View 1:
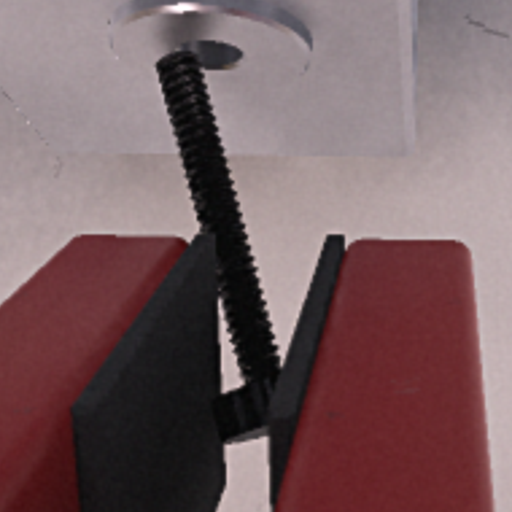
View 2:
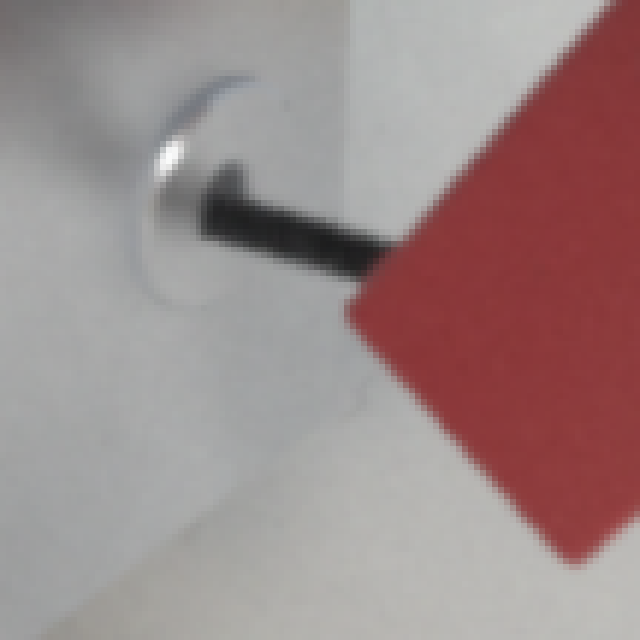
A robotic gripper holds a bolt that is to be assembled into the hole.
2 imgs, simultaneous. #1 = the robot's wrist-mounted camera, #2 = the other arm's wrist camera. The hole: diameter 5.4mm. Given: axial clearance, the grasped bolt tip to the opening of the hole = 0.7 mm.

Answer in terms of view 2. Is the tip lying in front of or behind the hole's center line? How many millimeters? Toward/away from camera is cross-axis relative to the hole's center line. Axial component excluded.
in front, 3 mm

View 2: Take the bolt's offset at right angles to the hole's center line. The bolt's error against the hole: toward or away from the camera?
Toward

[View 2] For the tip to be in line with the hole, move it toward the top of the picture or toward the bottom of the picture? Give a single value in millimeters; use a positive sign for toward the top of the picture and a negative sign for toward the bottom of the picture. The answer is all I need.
1

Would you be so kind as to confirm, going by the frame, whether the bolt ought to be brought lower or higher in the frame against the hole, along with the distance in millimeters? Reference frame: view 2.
Higher, 1 mm

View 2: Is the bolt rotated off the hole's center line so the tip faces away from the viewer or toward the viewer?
toward

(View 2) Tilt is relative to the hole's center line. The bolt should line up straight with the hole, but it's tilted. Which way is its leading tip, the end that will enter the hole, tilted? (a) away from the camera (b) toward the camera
b

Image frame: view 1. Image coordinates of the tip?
(176, 59)

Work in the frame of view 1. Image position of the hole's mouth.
(211, 55)

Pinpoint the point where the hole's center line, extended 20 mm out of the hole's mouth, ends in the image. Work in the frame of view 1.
(198, 277)

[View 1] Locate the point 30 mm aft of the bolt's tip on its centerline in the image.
(266, 390)

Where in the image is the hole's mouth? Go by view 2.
(226, 199)

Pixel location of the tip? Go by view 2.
(207, 212)

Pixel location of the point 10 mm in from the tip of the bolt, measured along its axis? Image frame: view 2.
(340, 251)

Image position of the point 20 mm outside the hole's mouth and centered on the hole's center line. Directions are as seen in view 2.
(455, 299)

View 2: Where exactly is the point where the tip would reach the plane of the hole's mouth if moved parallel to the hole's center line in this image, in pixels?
(200, 209)

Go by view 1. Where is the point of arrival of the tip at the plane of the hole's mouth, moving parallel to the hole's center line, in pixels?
(177, 52)

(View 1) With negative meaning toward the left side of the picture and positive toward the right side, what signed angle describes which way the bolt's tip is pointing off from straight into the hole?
-18°

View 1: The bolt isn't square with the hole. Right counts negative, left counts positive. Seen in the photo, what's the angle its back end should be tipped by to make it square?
18°
